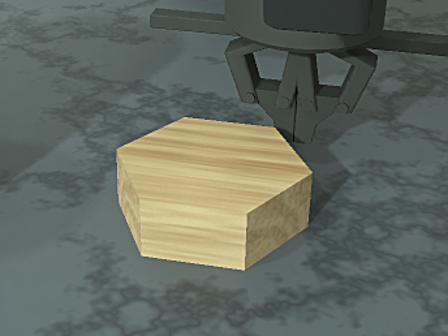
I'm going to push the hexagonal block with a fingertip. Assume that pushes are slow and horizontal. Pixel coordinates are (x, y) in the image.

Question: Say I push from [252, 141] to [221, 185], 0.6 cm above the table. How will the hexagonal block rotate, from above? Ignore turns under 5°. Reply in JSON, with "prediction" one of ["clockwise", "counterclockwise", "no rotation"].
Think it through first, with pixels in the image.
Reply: In the image, it goes mostly down.
The center of mass is at [212, 187]. Projected to the push's height, it's at [211, 200].
The push's line passes through the center of mass.
Pushing down, through the center of mass, slides it with almost no turn.
Answer: {"prediction": "no rotation"}
